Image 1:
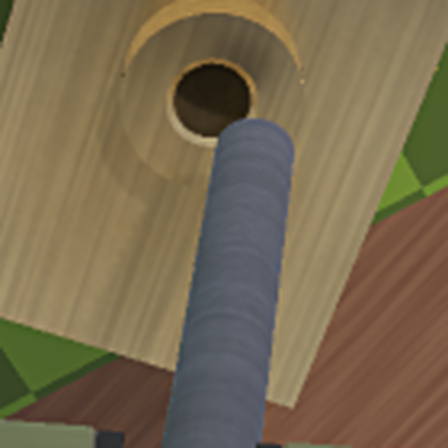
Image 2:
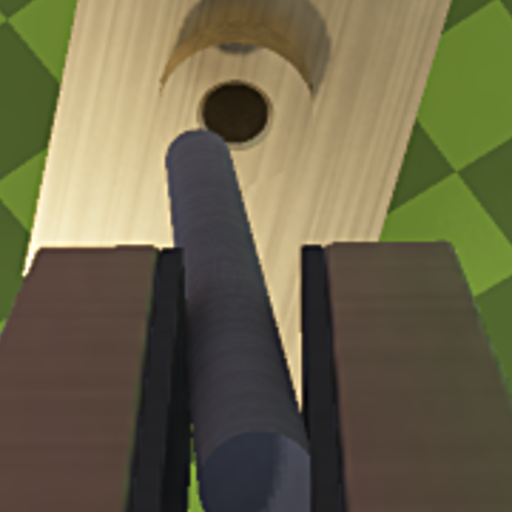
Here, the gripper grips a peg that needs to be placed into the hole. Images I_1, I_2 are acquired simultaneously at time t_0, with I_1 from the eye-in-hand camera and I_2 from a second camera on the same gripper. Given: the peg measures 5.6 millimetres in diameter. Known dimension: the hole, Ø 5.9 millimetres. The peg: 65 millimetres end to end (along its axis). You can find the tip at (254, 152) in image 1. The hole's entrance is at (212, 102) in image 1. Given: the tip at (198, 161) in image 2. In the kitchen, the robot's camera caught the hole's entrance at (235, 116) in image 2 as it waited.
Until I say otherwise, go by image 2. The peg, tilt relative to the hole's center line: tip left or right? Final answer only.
Left
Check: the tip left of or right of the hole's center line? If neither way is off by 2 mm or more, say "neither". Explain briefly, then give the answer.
Tip at (198, 161), hole at (235, 116)
Gap along the axis ≈ 9.9 mm
Pushed straight in, it lands at (201, 114)
Its miss has a component of 33.3 px left
Scale that way ≈ 11.32 px/mm
Offset = 33.3 / 11.32 = 2.9 mm
So: Left
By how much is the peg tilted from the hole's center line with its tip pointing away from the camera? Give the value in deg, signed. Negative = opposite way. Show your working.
If it were straight, the peg would be seen about 25° from end-on
It's seen about 13° from end-on
Its rear end leans 25 - 13 = 12° closer to the camera, so its tip points farther from the camera
So: 12
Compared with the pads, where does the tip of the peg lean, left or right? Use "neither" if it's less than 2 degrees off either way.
Left
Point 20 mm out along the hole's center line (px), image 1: (214, 197)
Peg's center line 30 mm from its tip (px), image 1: (215, 415)
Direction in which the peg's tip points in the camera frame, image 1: [0.18, -0.60, 0.78]
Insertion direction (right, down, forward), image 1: [0.09, -0.44, 0.89]
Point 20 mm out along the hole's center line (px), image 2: (231, 218)
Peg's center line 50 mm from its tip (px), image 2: (237, 371)
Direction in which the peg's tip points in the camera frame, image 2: [0.02, -0.25, 0.97]
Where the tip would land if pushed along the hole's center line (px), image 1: (251, 108)
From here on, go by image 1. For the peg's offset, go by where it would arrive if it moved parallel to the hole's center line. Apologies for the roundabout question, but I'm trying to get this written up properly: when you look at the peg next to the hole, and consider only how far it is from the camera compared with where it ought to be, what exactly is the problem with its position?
It's too far from the camera
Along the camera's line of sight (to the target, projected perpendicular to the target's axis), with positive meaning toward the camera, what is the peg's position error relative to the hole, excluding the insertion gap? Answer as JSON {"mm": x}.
{"mm": -0.7}
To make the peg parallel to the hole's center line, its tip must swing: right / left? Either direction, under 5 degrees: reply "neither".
Left
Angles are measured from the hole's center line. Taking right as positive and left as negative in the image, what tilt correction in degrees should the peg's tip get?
-6°
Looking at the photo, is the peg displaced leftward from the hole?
No
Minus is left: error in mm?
2.9 mm
